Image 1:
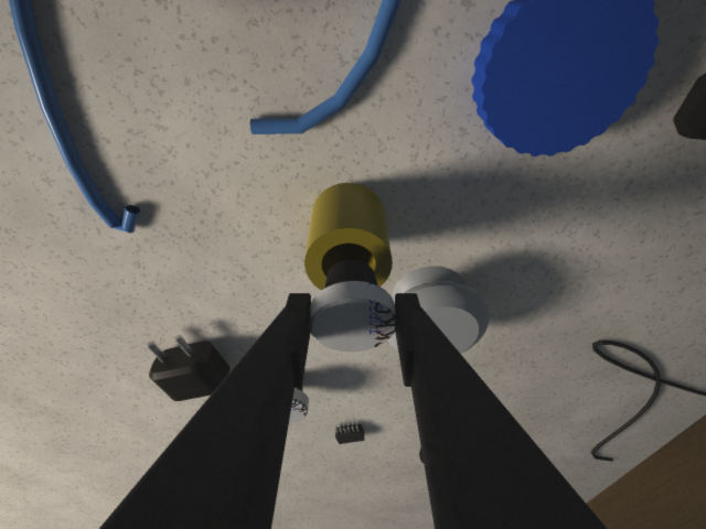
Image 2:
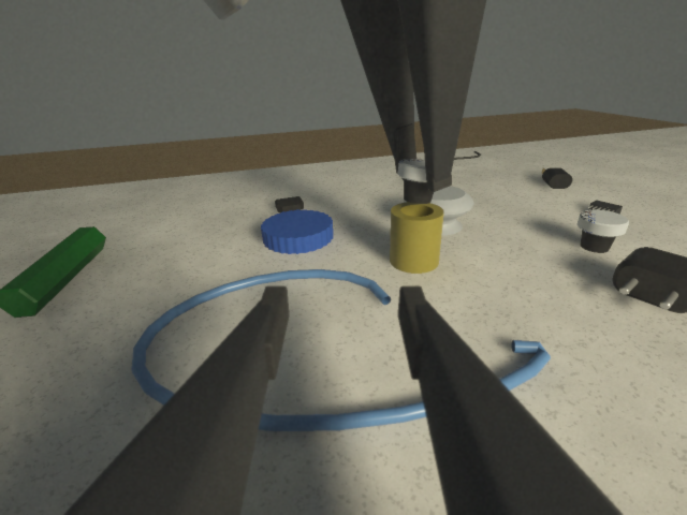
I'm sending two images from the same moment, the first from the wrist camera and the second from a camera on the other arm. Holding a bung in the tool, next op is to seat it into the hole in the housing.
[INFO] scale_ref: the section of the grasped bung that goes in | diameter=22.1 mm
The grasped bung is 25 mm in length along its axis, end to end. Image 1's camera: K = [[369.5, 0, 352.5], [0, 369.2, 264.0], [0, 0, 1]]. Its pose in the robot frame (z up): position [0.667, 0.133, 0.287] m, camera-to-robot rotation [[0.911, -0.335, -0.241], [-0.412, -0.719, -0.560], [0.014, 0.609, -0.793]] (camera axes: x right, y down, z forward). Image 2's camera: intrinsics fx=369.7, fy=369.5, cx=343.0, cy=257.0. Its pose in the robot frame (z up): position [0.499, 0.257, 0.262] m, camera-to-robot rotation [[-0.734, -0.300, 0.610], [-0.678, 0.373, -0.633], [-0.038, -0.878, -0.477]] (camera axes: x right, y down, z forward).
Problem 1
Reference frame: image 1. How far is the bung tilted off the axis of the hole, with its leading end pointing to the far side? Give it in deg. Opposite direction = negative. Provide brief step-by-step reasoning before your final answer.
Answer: If it were straight, the bung would be seen about 39° from end-on
It's seen about 46° from end-on
Its rear end leans 46 - 39 = 7° to the far side, so its leading end points to the near side
Answer: -7

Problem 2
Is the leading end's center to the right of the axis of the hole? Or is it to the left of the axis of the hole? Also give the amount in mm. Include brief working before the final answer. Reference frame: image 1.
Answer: Leading end at (350, 277), hole at (348, 265)
Gap along the axis ≈ 7.3 mm
Pushed straight in, it lands at (350, 265)
Its miss has a component of 2.2 px right
Scale that way ≈ 2.42 px/mm
Offset = 2.2 / 2.42 = 0.9 mm
Answer: right, 0.9 mm

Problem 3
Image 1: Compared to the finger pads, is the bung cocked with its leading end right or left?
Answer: left

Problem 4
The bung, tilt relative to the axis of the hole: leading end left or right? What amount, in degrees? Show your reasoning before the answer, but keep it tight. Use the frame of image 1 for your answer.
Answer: Leading end at (350, 277)
20 mm back along its center line: (352, 317)
If it were straight, that would be at (351, 312)
The difference has a component of 1.4 px right
At about 2.8 px/mm, that's 1.4 / 2.8 = 0.5 mm
Its rear end leans asin(0.5 / 20) = 1° that way, so its leading end points left
Answer: left, 1°

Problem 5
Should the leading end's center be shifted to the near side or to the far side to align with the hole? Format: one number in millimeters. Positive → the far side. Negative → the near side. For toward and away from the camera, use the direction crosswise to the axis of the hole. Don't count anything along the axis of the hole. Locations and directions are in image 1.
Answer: -0.1
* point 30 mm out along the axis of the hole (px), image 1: (349, 318)
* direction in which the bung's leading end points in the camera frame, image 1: [-0.04, -0.70, 0.72]
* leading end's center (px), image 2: (417, 200)
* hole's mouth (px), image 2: (417, 210)
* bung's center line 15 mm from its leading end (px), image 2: (420, 178)
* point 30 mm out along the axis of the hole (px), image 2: (419, 167)
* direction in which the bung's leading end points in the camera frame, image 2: [-0.06, 0.91, 0.42]
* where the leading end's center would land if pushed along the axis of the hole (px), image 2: (416, 210)
